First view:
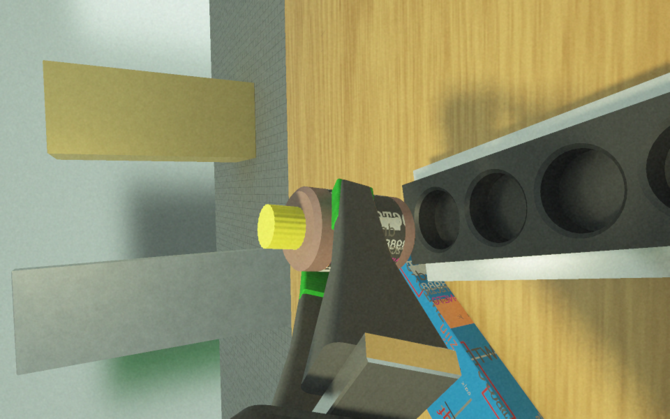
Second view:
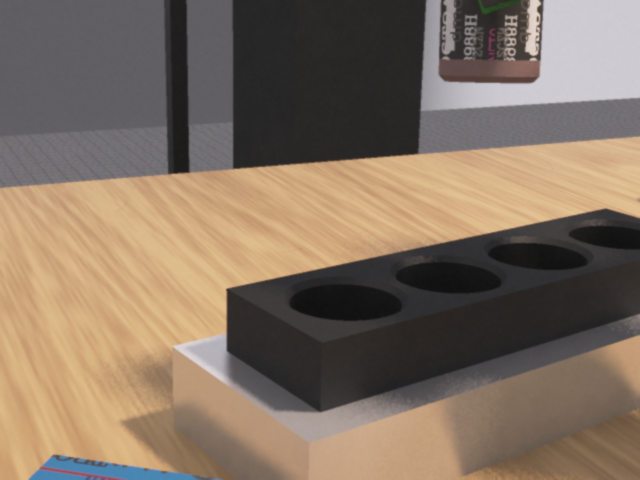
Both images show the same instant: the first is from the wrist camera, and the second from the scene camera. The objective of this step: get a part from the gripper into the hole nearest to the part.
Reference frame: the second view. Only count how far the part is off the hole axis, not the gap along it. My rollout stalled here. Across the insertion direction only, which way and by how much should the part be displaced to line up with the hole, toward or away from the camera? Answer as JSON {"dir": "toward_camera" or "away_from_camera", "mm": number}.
{"dir": "away_from_camera", "mm": 4.6}
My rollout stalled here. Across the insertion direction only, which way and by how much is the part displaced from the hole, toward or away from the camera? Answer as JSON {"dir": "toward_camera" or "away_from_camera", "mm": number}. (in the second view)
{"dir": "toward_camera", "mm": 4.6}
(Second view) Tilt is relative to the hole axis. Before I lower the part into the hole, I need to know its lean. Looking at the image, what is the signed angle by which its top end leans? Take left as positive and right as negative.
2°
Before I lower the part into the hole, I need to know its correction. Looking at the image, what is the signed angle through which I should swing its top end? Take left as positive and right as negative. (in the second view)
-2°
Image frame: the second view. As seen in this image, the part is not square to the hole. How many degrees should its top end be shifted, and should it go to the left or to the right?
2 degrees, to the right
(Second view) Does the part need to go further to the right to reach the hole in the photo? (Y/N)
N
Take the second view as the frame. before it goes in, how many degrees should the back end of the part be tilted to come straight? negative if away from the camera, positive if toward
+7°
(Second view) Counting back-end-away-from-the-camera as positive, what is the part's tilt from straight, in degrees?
7 degrees
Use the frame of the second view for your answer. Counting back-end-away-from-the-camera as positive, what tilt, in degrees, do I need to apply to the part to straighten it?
-7 degrees
